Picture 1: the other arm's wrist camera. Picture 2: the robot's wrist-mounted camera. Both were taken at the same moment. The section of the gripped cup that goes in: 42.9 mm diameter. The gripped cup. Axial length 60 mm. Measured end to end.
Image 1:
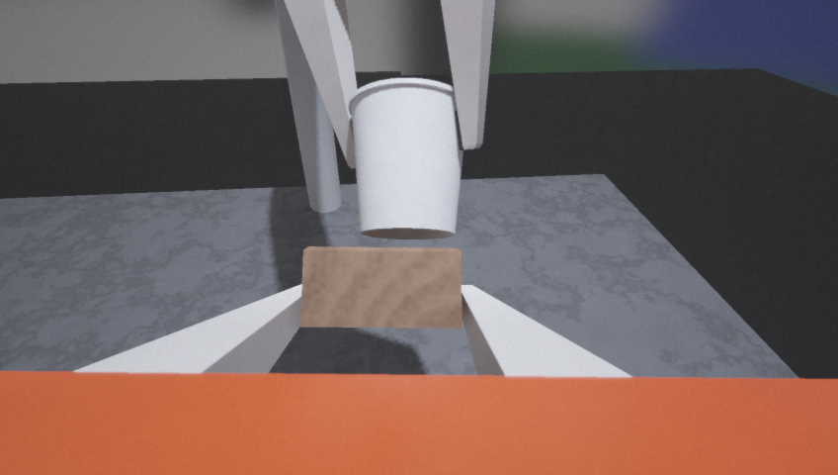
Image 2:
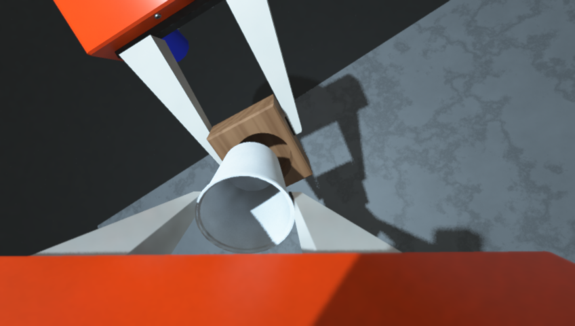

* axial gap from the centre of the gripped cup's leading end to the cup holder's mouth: 9 mm
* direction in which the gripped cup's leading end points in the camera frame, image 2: [-0.06, -0.46, 0.89]
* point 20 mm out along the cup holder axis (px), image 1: [389, 211]
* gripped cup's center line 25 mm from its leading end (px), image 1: [408, 180]
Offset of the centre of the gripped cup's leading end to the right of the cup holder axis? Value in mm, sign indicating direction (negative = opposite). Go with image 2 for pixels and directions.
-9
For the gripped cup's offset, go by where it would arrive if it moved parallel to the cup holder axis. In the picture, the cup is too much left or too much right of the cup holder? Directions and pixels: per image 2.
Too much left
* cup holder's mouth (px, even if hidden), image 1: [388, 254]
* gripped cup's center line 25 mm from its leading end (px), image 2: [249, 185]
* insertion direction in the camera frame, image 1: [-0.01, 0.99, -0.12]
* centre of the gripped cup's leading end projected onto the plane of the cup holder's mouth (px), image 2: [252, 162]
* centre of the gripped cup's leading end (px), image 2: [251, 167]
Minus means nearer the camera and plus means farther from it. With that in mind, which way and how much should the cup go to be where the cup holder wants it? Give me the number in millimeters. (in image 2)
-3 mm
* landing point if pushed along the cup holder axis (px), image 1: [407, 254]
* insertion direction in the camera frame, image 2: [-0.06, -0.46, 0.89]
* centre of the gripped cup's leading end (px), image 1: [407, 234]
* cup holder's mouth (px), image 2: [263, 160]
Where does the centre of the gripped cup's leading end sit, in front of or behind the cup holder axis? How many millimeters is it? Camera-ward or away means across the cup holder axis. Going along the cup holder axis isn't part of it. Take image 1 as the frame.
3 mm in front
